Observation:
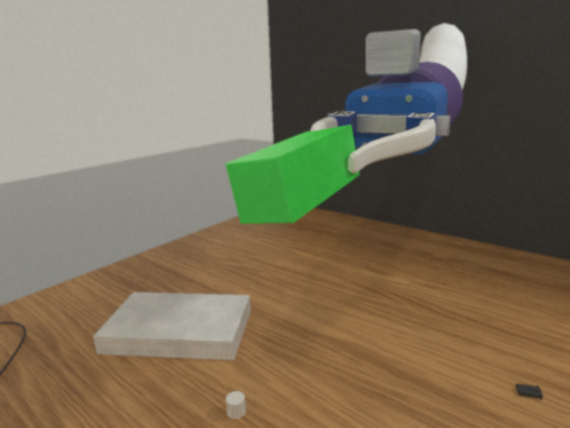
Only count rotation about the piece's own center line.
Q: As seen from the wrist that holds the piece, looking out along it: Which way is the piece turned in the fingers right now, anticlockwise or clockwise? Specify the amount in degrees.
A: 10 deg clockwise

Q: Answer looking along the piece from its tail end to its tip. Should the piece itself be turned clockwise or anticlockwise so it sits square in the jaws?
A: Anticlockwise

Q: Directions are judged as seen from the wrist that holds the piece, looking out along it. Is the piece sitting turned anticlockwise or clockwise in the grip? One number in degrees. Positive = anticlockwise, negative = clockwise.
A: -10

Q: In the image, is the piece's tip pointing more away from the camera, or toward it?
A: Toward
